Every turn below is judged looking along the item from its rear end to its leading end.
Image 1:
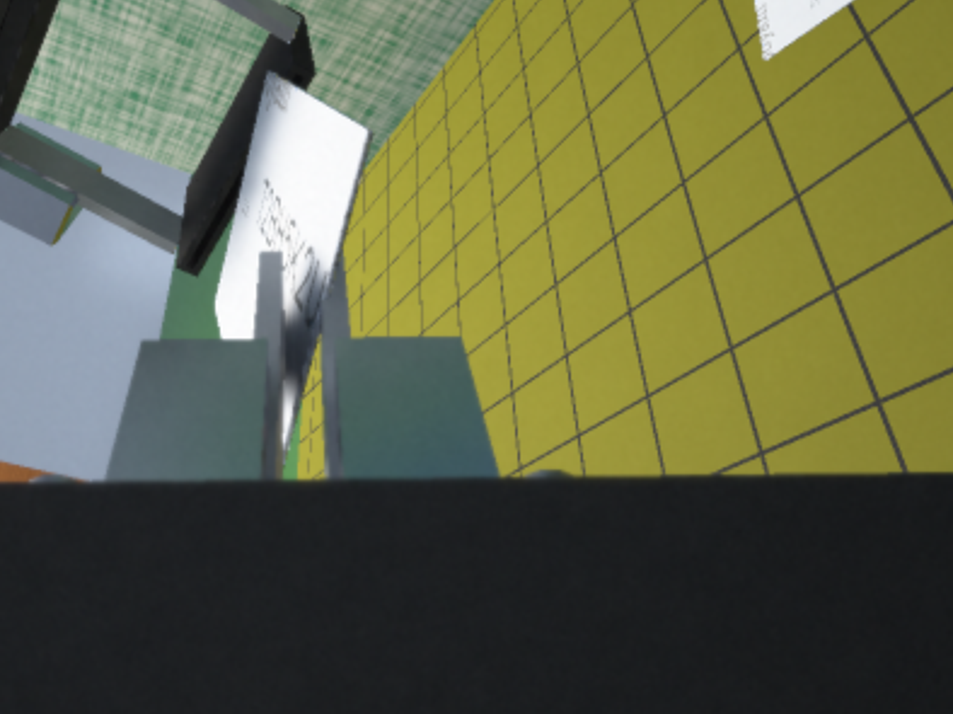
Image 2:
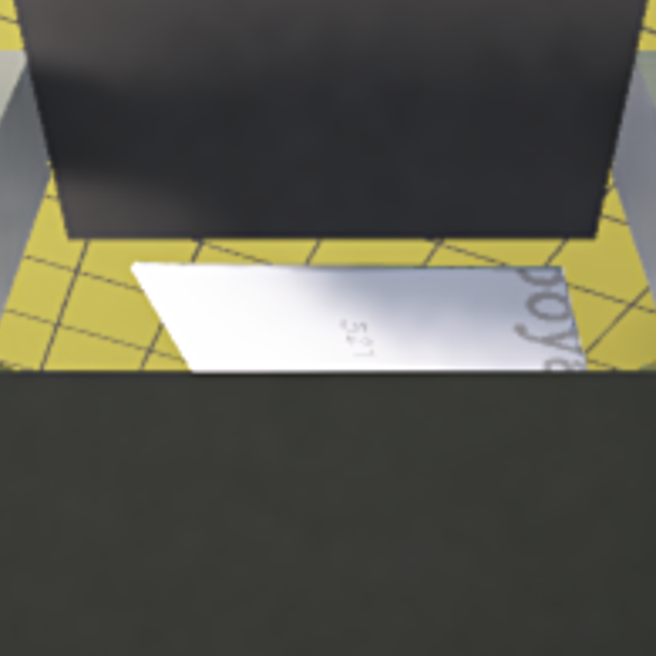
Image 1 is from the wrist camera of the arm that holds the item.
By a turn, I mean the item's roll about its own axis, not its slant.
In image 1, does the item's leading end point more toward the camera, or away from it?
away

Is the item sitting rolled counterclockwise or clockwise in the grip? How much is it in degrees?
15° clockwise

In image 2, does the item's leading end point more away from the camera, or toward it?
toward
